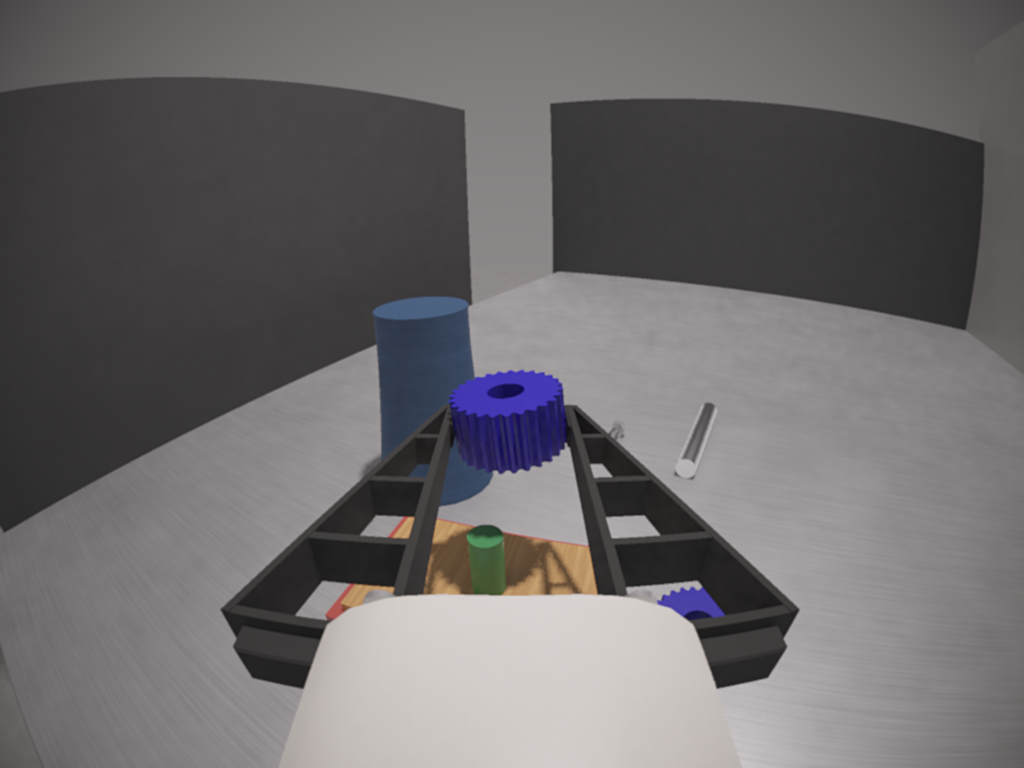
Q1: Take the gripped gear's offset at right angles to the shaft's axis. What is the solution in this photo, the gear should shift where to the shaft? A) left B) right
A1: A
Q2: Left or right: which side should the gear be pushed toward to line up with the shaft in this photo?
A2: left
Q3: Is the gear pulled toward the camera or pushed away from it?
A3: pushed
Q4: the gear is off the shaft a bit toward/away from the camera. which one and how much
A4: away, 18.5 mm
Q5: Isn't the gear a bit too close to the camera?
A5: No
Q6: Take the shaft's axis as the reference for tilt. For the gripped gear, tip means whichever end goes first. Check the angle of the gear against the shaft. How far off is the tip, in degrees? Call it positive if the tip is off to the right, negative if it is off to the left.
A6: +5.1°
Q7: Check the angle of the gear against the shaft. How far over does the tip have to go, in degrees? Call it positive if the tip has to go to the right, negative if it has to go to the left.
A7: -5.1°
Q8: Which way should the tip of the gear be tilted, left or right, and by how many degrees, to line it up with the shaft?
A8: Left, 5.1 degrees
